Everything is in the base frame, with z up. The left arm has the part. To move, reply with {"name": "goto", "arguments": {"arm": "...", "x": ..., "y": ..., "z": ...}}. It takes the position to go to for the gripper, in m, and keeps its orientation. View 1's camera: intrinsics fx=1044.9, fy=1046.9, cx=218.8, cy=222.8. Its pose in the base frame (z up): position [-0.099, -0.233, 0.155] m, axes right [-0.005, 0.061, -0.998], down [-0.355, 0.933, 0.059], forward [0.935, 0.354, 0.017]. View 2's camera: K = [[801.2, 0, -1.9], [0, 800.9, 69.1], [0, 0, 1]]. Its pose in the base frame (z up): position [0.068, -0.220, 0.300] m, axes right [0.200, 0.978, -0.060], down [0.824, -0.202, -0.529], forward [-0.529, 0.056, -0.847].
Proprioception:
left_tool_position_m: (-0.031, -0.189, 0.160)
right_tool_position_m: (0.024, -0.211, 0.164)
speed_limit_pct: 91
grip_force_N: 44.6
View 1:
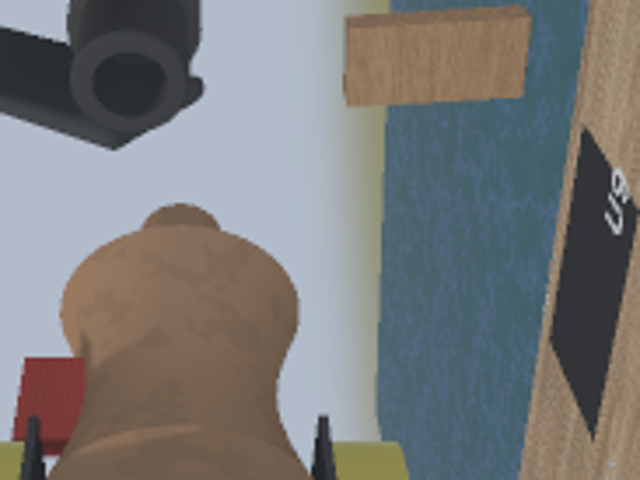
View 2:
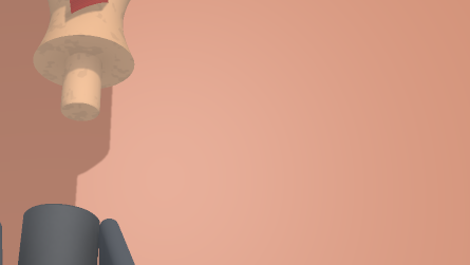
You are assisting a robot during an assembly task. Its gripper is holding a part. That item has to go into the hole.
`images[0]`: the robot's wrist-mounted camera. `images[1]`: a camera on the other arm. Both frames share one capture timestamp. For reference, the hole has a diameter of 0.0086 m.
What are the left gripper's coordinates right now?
(-0.031, -0.189, 0.160)
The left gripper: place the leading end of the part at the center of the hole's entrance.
{"name": "goto", "arguments": {"arm": "left", "x": -0.008, "y": -0.198, "z": 0.166}}
